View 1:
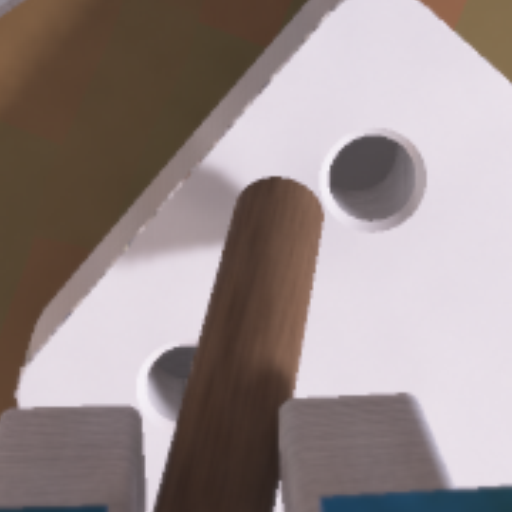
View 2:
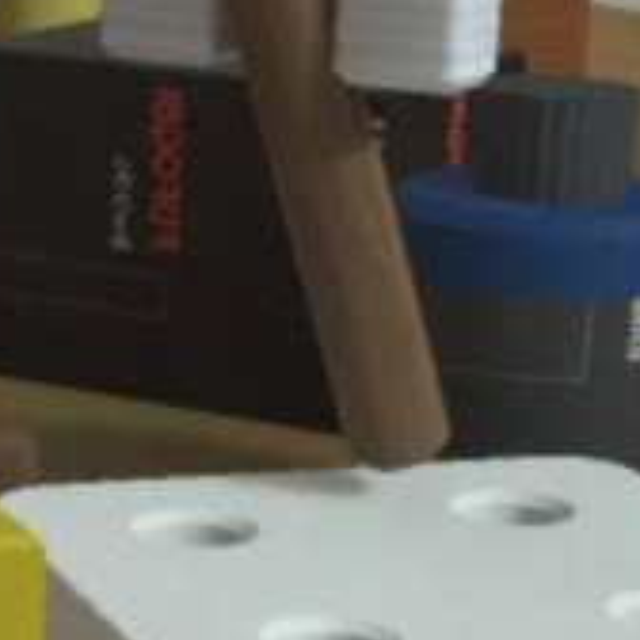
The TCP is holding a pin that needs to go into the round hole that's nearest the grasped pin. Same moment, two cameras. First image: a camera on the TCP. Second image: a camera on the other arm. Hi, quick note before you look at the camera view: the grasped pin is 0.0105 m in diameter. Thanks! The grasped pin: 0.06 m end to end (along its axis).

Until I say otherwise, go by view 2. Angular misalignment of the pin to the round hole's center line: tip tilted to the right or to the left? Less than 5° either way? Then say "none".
Right
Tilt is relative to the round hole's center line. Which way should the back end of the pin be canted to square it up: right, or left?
It should be canted right.
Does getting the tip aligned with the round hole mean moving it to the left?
No
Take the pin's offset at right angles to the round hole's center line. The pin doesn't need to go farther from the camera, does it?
No, it doesn't.
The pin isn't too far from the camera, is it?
Yes, it is.
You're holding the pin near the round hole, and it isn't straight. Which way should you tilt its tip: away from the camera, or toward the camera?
toward
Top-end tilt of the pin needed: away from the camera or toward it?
The top end needs tilting 14° away from the camera.
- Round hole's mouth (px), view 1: (373, 180)
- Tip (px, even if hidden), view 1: (280, 210)
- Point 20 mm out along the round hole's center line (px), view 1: (397, 221)
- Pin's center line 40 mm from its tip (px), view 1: (229, 438)
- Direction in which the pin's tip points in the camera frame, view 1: [0.11, -0.54, 0.83]
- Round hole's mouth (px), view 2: (511, 507)
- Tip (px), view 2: (402, 451)
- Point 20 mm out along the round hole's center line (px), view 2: (528, 316)
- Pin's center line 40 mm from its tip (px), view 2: (308, 94)
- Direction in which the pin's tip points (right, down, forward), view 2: [0.28, 0.82, 0.50]
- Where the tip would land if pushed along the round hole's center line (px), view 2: (399, 493)
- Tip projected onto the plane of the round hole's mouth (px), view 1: (277, 201)
